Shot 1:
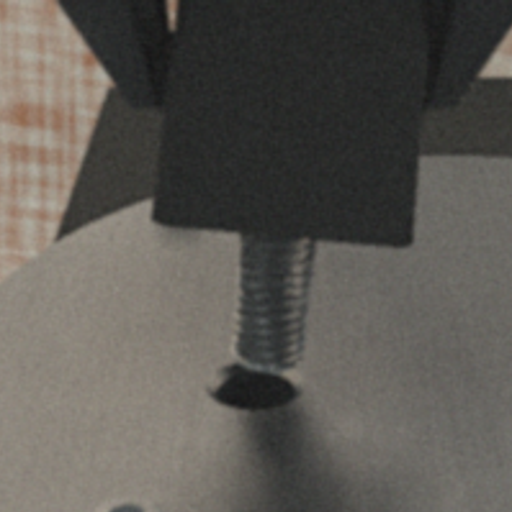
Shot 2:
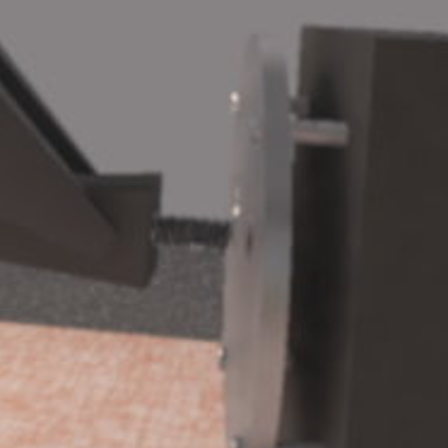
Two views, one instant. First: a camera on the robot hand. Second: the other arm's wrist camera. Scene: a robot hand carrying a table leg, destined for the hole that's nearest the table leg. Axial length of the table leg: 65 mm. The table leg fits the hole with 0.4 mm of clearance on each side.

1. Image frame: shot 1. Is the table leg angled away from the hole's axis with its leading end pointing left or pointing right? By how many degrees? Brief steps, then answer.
Leading end at (267, 355)
30 mm back along its center line: (295, 62)
If it were straight, that would be at (255, 60)
The difference has a component of 40.1 px right
At about 11.03 px/mm, that's 40.1 / 11.03 = 3.6 mm
Its tail end leans asin(3.6 / 30) = 7° that way, so its leading end points left
Answer: Left, 7 degrees

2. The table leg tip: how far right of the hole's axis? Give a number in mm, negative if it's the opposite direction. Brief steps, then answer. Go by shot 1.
Leading end at (267, 355), hole at (255, 384)
Gap along the axis ≈ 3.7 mm
Pushed straight in, it lands at (268, 385)
Its miss has a component of 13.1 px right
Scale that way ≈ 9.21 px/mm
Offset = 13.1 / 9.21 = 1.4 mm
Answer: 1.4
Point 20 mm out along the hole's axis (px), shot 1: (246, 205)
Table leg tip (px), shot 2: (233, 235)
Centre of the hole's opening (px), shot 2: (249, 238)
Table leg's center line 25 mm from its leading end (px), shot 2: (126, 227)
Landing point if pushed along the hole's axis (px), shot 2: (249, 236)
